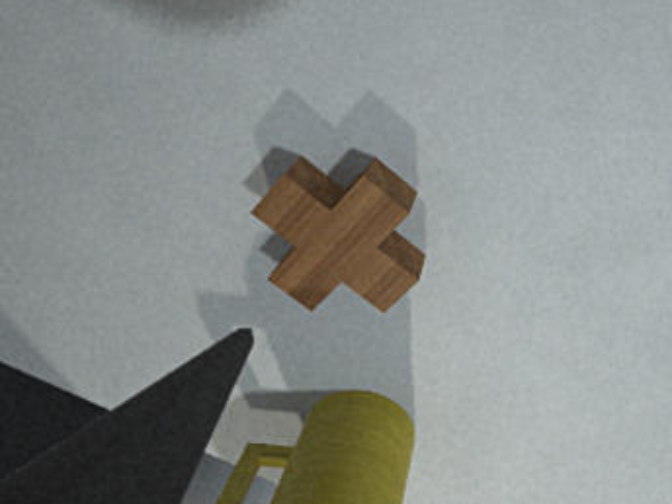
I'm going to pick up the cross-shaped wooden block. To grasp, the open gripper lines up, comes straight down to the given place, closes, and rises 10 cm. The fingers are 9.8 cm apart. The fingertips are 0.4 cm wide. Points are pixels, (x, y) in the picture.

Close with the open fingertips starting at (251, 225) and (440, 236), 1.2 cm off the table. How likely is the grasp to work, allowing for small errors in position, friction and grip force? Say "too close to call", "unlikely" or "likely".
likely
